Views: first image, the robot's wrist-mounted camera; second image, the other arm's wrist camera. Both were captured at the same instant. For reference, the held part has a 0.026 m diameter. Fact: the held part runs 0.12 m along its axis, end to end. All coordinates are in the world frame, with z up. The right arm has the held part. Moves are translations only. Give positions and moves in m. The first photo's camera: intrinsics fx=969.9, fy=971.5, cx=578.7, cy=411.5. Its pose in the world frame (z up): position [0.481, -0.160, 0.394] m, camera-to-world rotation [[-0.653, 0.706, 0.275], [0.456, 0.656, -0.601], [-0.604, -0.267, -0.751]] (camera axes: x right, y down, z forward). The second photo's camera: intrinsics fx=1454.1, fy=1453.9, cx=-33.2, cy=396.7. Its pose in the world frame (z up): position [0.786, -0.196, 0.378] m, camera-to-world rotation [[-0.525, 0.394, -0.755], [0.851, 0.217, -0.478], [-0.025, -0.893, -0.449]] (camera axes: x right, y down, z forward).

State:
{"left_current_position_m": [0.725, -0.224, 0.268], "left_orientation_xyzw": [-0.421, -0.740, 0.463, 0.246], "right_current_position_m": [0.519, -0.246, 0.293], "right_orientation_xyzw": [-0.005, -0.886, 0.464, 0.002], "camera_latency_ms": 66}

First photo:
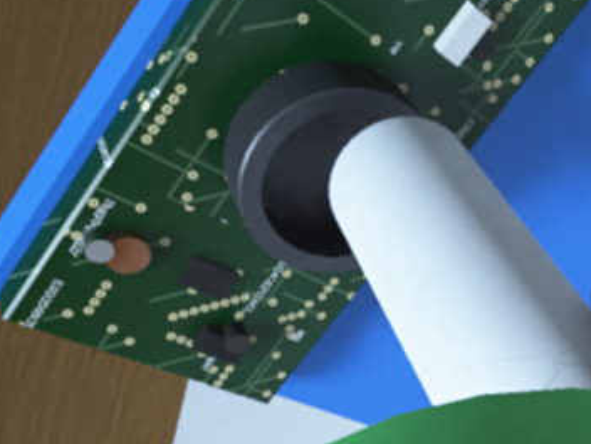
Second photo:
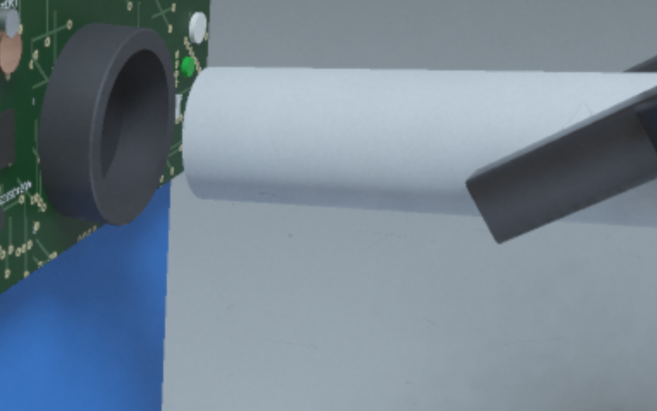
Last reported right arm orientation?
[-0.005, -0.886, 0.464, 0.002]
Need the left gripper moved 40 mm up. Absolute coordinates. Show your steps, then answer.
Now at [0.725, -0.224, 0.268]
Move by [0.000, 0.000, 0.040]
x: 0.725 + 0.000 = 0.725
y: -0.224 + 0.000 = -0.224
z: 0.268 + 0.040 = 0.308
Answer: [0.725, -0.224, 0.308]
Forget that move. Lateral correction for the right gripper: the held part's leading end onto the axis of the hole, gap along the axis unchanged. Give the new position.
[0.528, -0.246, 0.295]
